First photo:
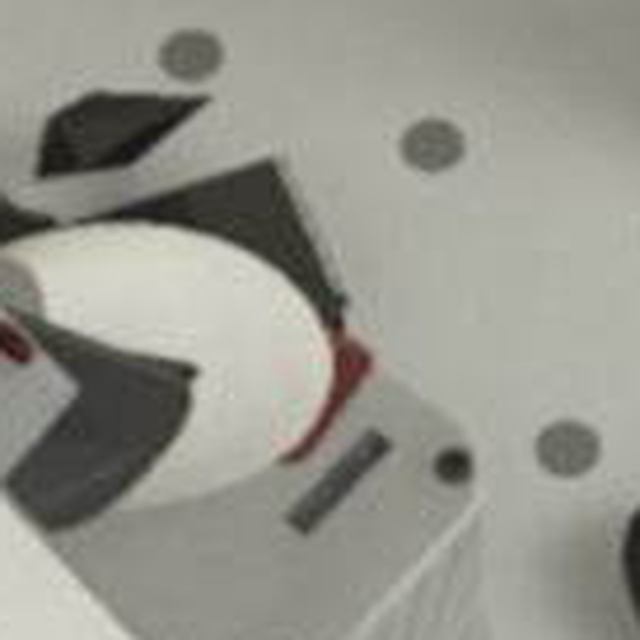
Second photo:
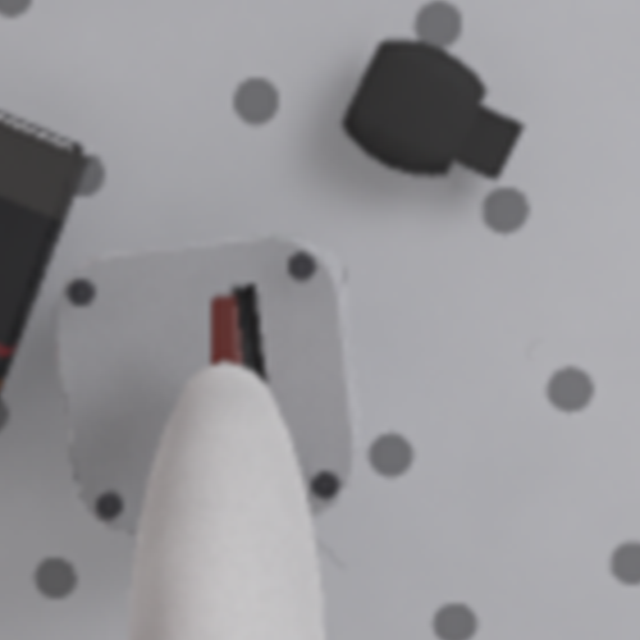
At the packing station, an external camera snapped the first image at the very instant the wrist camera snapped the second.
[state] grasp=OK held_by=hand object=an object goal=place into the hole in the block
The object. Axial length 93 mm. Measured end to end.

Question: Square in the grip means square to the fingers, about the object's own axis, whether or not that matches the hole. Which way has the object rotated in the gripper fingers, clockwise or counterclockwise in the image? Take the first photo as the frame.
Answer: Counterclockwise
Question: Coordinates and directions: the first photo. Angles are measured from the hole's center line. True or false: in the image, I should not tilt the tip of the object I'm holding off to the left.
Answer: False
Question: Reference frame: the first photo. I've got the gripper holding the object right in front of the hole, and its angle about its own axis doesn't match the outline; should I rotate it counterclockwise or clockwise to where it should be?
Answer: Rotate it 4° counterclockwise.
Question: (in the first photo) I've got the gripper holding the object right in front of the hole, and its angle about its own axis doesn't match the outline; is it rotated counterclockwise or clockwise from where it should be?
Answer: It's rotated 4° clockwise from where it should be.
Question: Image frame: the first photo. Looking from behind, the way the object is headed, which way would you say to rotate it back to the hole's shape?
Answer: Counterclockwise.
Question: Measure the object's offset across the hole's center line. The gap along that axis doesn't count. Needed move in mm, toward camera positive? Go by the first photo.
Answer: 2.8 mm
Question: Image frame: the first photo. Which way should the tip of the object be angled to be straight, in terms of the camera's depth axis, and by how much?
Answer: Toward the camera, 26°
